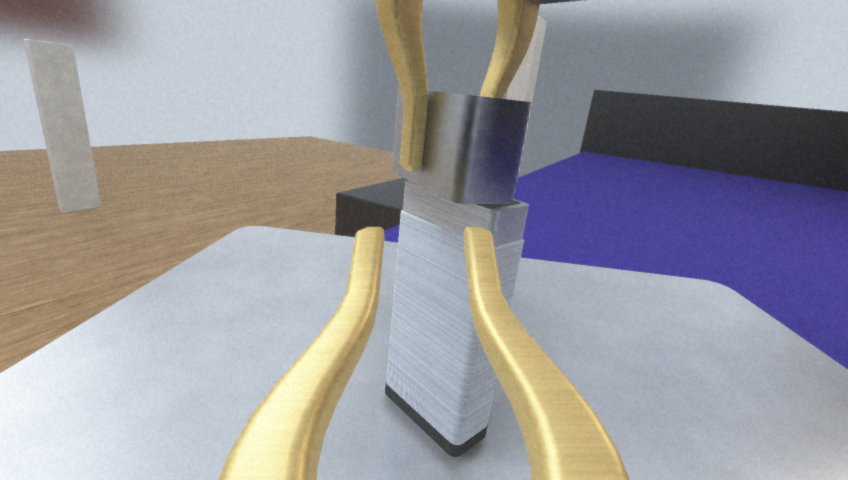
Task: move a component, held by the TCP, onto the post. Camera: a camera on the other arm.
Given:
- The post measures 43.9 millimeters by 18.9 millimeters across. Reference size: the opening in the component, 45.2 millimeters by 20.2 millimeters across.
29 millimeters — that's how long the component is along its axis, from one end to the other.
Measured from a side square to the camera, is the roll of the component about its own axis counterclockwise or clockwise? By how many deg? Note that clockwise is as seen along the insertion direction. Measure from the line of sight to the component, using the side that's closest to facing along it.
counterclockwise, 31°
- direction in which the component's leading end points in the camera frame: [-0.10, 0.94, 0.34]
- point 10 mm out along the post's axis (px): (467, 162)
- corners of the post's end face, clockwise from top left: (402, 179), (439, 176), (532, 204), (496, 211)
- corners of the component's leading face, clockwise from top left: (387, 169), (443, 170), (520, 203), (451, 205)
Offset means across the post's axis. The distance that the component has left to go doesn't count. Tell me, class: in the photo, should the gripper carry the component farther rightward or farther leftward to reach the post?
It should carry it farther rightward.
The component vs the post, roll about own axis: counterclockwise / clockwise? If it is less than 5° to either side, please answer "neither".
clockwise
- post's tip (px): (463, 191)
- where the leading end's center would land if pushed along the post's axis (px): (446, 189)
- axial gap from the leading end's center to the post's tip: 1.8 mm
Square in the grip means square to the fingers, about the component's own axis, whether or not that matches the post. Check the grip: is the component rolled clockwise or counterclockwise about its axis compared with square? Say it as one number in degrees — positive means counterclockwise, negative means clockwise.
-16
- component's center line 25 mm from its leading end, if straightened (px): (456, 108)
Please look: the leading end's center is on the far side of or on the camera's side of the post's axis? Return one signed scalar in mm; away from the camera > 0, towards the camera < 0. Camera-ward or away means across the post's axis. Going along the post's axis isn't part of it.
-0.6
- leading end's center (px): (446, 184)
